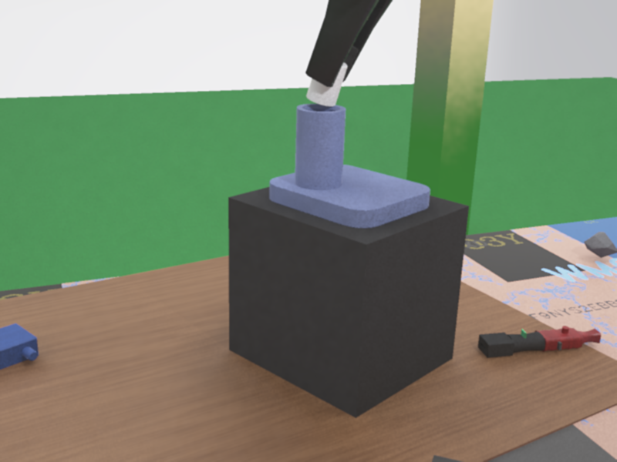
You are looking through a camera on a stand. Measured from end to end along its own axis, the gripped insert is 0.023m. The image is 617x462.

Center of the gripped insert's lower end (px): (320,100)
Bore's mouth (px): (321,108)
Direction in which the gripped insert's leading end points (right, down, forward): [-0.28, 0.87, 0.41]
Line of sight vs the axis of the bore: 79 deg
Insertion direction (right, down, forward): [-0.03, 0.94, 0.34]
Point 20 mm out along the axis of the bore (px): (322,71)
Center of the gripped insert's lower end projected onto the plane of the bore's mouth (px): (320,104)
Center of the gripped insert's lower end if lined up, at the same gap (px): (321,103)

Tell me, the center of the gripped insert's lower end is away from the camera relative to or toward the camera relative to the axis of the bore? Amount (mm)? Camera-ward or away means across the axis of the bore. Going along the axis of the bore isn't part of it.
Hard to tell from this view: probably between 4.0 mm away and 16.0 mm away. I'd look again from closer, or from another side.

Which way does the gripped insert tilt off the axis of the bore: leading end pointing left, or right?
Left

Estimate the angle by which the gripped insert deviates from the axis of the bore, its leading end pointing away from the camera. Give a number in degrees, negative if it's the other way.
5
